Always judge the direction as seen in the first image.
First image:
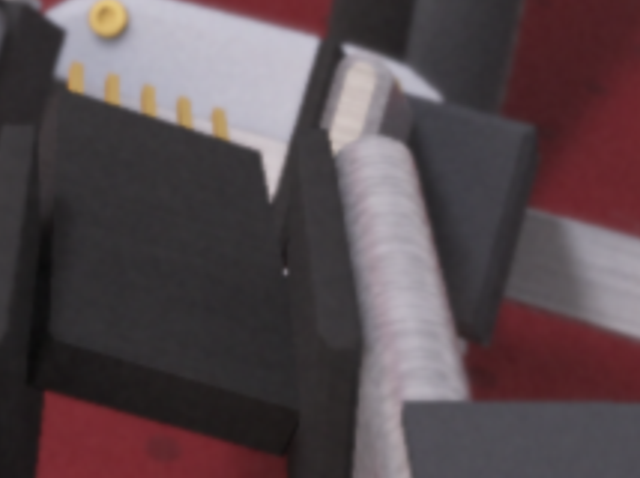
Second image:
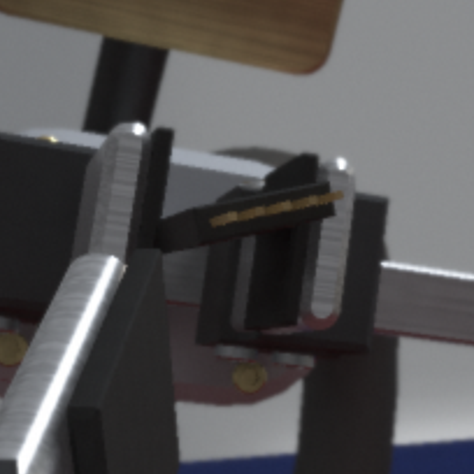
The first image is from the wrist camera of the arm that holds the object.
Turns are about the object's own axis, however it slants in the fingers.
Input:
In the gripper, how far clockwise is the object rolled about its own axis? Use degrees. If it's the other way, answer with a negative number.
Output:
+20.4
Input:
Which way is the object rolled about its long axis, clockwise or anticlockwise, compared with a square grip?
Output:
Clockwise
